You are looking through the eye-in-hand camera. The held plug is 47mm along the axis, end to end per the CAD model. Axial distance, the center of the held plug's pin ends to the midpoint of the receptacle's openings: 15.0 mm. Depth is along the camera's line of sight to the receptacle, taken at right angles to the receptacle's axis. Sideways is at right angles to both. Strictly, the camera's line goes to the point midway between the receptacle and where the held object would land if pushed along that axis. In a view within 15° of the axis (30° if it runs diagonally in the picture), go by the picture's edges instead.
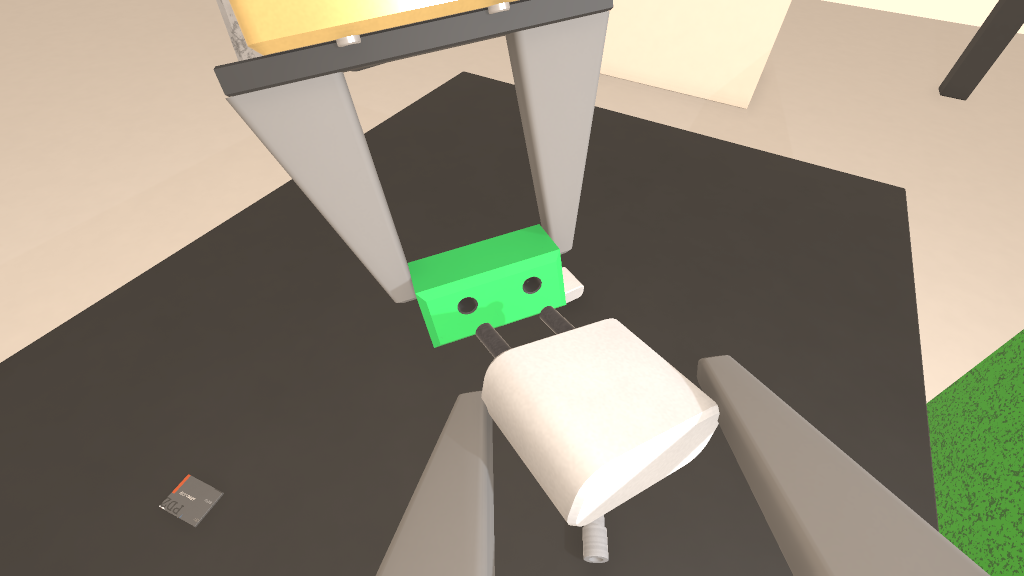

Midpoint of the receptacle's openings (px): (500, 295)
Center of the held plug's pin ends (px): (515, 319)
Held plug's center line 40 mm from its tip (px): (626, 437)
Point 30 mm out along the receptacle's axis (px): (536, 366)
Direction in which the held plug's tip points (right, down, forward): [-0.54, -0.53, 0.66]
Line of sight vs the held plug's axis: 52 degrees
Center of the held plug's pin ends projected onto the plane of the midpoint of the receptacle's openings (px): (498, 288)

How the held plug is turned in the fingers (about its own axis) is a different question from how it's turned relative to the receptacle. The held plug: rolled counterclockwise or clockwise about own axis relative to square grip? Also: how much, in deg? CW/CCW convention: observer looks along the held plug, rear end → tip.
Clockwise, 20 degrees

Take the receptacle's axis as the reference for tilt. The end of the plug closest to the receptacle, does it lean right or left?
It leans left.

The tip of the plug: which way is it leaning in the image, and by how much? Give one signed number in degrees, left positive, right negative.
13°

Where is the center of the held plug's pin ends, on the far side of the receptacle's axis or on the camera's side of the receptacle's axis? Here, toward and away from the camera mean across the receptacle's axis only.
Camera's side

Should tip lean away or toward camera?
away

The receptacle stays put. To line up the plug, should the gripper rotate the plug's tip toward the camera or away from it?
Rotate the tip 10° away from the camera.

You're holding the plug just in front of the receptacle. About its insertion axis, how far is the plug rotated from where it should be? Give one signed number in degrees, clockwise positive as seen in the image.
+17°

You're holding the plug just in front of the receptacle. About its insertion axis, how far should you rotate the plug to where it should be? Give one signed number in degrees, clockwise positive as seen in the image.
-17°
